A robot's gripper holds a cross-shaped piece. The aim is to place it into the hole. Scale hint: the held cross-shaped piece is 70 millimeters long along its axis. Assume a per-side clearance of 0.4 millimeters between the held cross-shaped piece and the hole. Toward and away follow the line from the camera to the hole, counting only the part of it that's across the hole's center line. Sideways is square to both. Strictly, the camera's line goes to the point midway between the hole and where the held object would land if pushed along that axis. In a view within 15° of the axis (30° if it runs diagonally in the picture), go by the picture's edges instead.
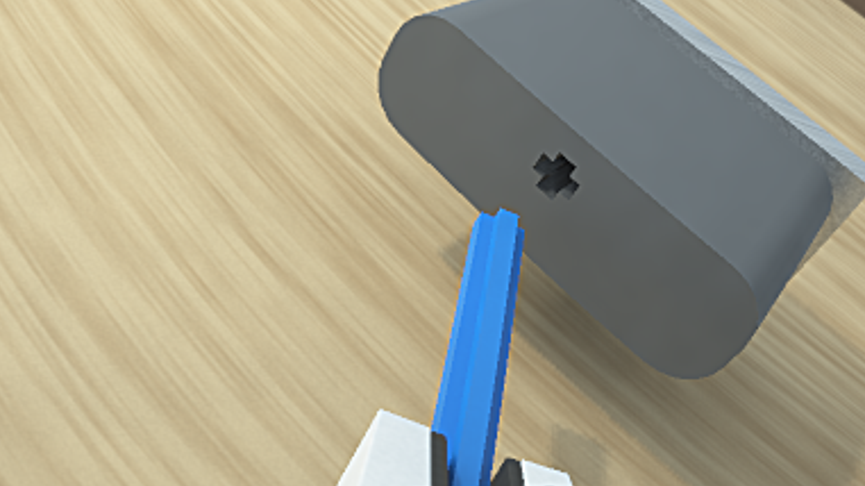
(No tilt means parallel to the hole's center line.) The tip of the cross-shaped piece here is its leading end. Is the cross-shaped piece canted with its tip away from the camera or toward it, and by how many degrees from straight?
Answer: Tip away from the camera, 10.2°
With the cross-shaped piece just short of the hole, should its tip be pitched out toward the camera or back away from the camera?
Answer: Out toward the camera
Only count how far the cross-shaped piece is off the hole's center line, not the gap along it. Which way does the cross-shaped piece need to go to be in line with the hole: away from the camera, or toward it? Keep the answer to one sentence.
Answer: It needs to go toward the camera.
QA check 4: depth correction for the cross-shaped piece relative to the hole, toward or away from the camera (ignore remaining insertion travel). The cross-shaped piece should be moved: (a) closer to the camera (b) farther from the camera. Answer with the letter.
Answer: a
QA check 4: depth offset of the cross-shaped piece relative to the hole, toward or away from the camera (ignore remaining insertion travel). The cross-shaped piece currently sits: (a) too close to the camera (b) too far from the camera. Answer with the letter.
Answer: b
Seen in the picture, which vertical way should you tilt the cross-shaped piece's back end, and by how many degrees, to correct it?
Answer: Up, 29.5°
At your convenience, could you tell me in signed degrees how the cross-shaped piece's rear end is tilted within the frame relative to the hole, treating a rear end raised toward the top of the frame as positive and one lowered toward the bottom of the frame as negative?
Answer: -29.5°
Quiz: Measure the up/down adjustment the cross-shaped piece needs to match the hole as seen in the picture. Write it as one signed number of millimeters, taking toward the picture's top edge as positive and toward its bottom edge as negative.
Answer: +2 mm
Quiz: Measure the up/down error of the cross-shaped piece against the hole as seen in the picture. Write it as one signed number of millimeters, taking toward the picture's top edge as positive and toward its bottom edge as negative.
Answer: -2 mm
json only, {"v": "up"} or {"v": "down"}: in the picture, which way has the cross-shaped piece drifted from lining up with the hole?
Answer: {"v": "down"}
